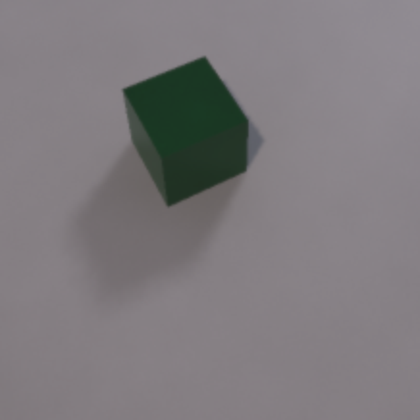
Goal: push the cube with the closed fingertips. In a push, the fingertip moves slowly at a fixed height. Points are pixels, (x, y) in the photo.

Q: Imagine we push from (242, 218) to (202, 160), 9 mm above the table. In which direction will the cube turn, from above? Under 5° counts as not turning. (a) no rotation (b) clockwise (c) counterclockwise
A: a
